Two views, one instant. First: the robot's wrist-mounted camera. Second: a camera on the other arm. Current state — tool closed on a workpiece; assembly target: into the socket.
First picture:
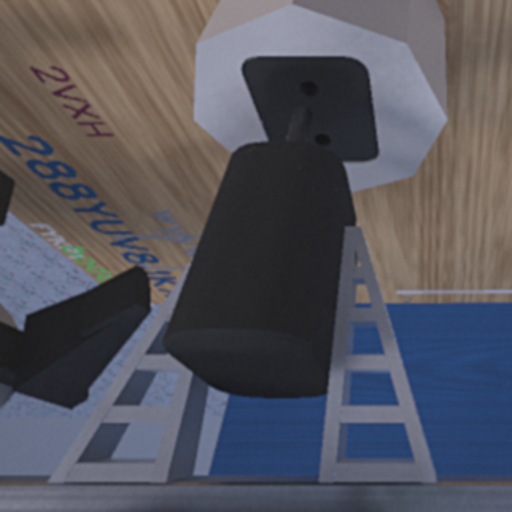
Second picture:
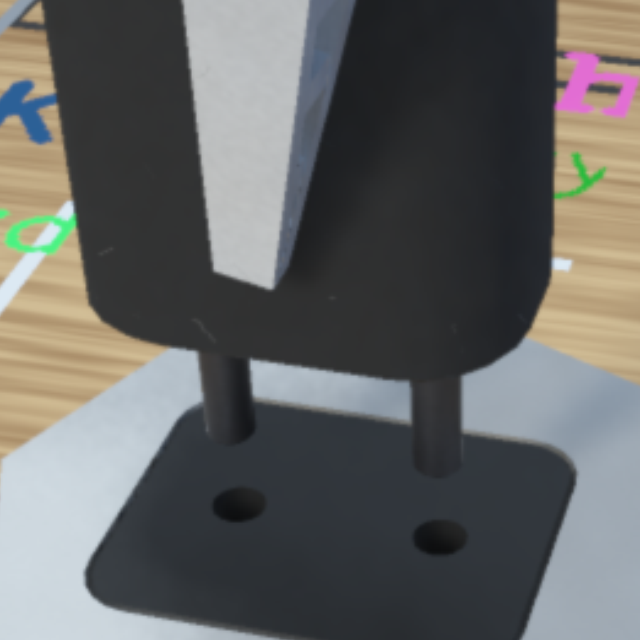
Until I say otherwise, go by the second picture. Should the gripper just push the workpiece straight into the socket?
Yes. It's lined up and straight, so push it straight in.
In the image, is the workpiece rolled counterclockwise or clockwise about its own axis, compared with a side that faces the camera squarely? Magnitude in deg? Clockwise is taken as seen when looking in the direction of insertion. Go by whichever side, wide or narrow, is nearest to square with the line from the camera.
20° clockwise
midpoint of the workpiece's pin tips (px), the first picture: (311, 138)
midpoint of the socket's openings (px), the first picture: (316, 116)
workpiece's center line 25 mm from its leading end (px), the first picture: (292, 219)
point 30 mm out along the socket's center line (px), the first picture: (295, 207)
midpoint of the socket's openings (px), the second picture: (338, 520)
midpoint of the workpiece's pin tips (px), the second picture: (334, 449)
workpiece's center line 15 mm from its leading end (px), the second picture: (324, 308)
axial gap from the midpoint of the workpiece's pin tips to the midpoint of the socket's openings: 8 mm
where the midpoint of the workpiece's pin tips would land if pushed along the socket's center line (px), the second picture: (338, 520)
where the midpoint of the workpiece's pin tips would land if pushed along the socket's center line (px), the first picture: (316, 116)
